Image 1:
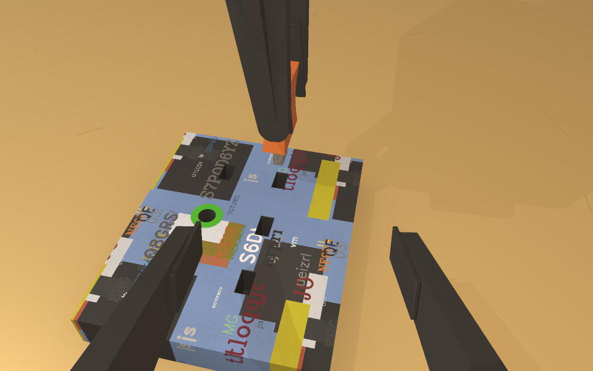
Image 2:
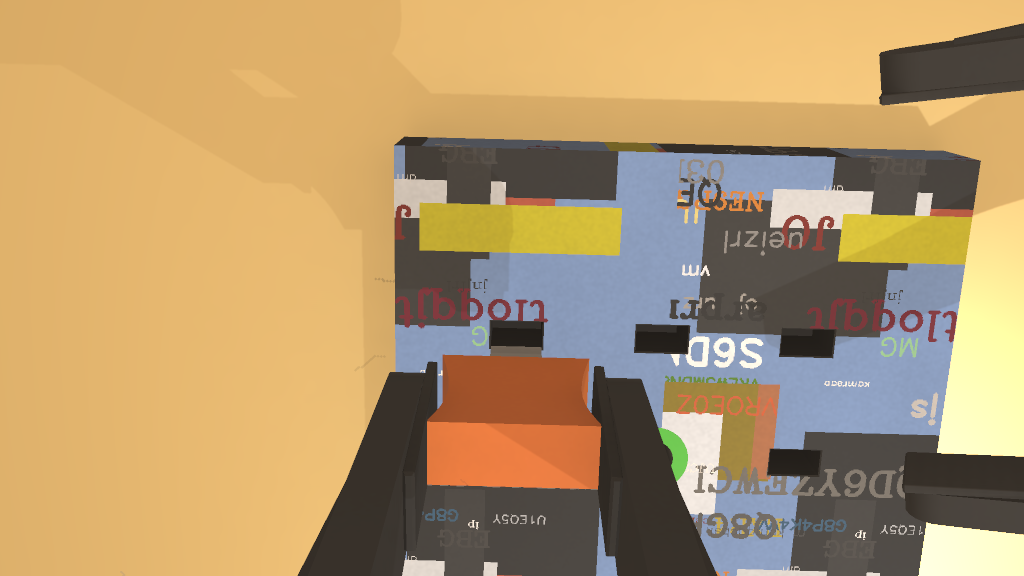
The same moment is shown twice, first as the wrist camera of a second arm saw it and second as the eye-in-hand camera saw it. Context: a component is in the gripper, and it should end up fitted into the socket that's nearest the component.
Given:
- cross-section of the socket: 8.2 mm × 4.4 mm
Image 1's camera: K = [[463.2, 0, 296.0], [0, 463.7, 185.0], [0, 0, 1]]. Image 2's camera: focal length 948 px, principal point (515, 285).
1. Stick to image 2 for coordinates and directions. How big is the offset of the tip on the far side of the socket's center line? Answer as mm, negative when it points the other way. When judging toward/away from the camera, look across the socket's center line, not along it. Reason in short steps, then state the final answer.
Image 2: tip at (515, 357), socket at (516, 335)
Image 1: tip at (280, 158), socket at (280, 180)
Let g be the gap along the axis, d the offset away from image 2's camera, and s the offset to the right in image 2
s ≈ 0.0 mm
In image 2 it looks 3.3 mm out along the axis: 0.3 g + 0.95 d = 3.3
In image 1 it looks 7.8 mm out along the axis: 0.72 g + 0.16 d - 0.68 s = 7.8
Solving: g = 10.8 mm, d = 0.1 mm
Answer: 0.1
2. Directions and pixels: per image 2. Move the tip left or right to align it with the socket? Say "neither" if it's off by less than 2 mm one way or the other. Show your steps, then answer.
Tip at (515, 357), socket at (516, 335)
Gap along the axis ≈ 10.8 mm
Pushed straight in, it lands at (516, 335)
Its miss has a component of 0.0 px right
Scale that way ≈ 6.28 px/mm
Offset = 0.0 / 6.28 = 0.0 mm
Answer: neither
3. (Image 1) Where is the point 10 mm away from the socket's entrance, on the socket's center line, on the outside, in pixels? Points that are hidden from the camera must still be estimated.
(280, 160)
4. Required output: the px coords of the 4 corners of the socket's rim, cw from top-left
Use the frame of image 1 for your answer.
(277, 172), (288, 174), (283, 188), (271, 186)
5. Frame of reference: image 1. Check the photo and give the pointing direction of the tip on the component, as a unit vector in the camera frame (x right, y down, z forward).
[-0.03, 0.71, 0.70]
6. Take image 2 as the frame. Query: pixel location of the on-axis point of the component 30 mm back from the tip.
(513, 441)
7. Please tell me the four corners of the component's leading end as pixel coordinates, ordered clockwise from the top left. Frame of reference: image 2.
(491, 345), (541, 346), (540, 369), (490, 368)
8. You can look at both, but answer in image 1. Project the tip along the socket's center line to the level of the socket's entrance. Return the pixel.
(280, 180)
